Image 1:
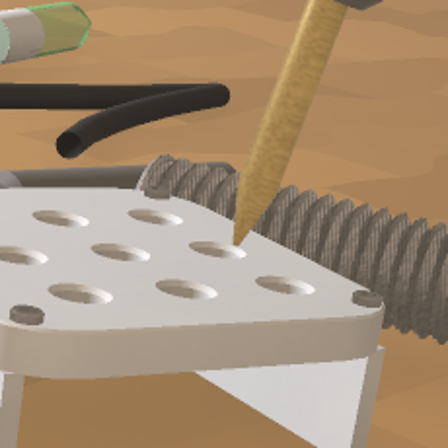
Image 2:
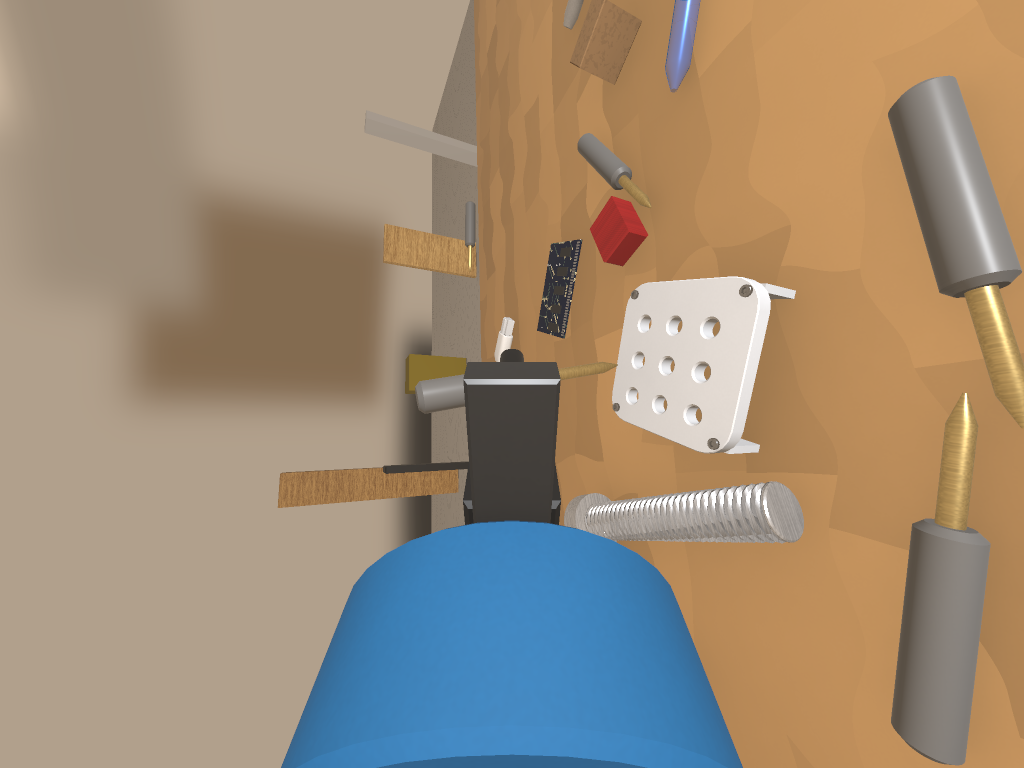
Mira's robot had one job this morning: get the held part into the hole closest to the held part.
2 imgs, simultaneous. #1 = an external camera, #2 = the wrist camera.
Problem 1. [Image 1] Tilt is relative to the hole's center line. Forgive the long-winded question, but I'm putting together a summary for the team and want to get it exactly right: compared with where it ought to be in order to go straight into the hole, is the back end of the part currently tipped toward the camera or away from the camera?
Away
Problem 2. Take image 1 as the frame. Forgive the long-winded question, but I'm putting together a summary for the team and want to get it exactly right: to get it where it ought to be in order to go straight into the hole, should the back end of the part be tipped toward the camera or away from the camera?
Toward
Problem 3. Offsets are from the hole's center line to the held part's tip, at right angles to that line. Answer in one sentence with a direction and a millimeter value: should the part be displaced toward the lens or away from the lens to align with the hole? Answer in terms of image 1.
It should be displaced 2.0 mm away from the lens.
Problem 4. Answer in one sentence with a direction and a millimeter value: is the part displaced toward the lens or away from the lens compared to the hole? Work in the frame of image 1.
It is displaced 2.0 mm toward the lens.
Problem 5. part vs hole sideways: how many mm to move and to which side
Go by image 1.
5.7 mm, left
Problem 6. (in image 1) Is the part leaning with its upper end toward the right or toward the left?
Its upper end is leaning toward the right.
